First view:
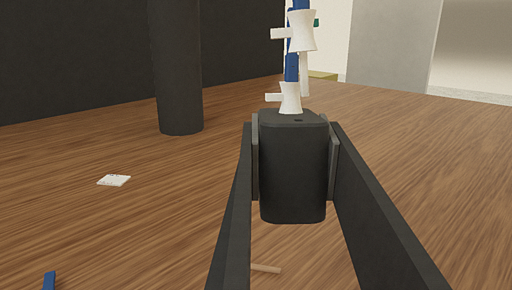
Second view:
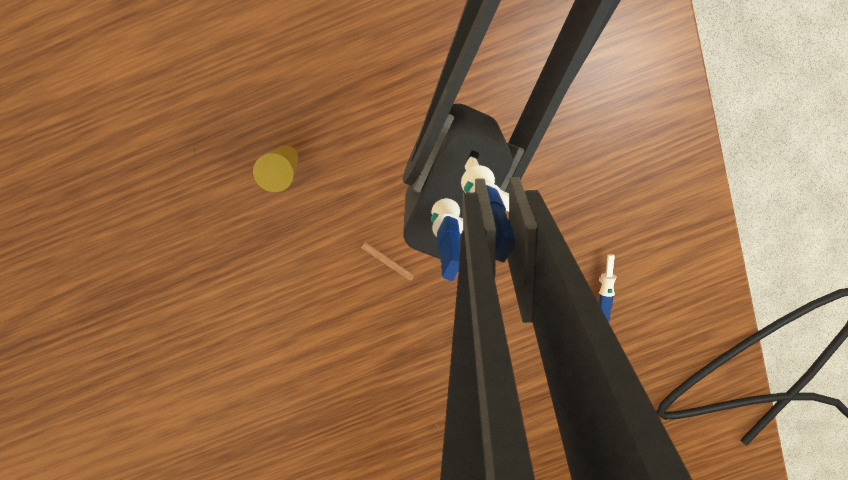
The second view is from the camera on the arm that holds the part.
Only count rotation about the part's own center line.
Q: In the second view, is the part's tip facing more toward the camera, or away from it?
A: Away
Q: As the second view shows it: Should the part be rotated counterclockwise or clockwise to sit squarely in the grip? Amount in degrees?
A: Counterclockwise, 30 degrees
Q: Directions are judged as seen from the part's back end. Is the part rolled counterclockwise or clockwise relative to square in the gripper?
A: Clockwise
